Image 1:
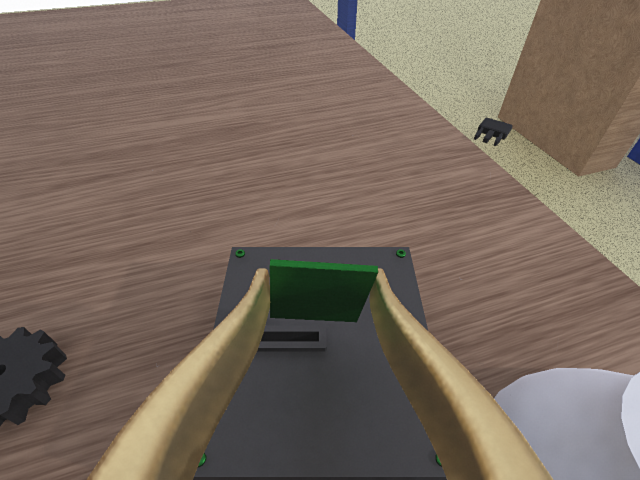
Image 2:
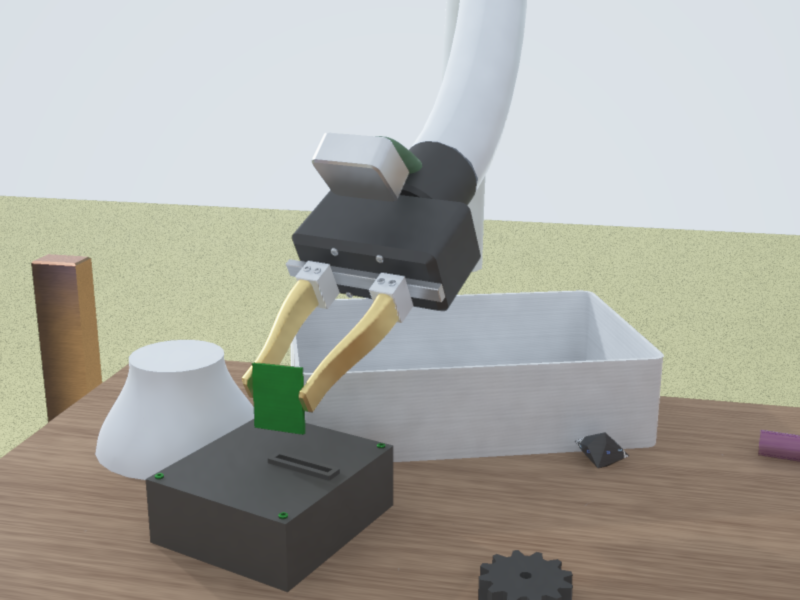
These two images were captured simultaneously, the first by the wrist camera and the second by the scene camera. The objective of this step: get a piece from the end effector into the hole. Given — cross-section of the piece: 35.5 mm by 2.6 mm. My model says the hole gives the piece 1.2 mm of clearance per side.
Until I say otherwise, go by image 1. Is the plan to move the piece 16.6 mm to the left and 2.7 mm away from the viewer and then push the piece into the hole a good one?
Not yet. Swing the piece's rear end 5° to the left and 8° away from the viewer, pivoting on its bottom. Then make that move, and slide it straight in.
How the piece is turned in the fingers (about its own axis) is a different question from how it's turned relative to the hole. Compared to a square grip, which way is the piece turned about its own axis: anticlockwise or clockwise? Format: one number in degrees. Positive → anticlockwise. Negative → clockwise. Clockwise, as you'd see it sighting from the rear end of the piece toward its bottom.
0
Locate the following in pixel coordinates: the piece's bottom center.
(313,317)
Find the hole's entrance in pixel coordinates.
(276,336)
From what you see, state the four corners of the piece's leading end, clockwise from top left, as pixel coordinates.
(270,312), (356,316), (356,322), (270,318)
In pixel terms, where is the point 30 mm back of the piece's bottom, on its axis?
(321,280)
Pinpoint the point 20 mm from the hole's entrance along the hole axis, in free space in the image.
(272,311)
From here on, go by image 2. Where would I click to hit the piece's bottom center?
(279,430)
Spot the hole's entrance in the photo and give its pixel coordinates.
(303,463)
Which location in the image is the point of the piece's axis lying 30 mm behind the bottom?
(277,380)
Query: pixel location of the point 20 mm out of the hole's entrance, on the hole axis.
(302,431)
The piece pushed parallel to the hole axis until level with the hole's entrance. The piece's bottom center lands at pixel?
(280,456)
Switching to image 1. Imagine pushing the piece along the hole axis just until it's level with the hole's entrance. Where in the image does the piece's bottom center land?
(314,337)
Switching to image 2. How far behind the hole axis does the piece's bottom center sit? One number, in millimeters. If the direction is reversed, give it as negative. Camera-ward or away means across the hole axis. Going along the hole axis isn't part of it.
10.6
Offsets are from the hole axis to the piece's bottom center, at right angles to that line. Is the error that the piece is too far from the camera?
Yes
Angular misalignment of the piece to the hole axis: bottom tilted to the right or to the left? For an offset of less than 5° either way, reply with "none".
none
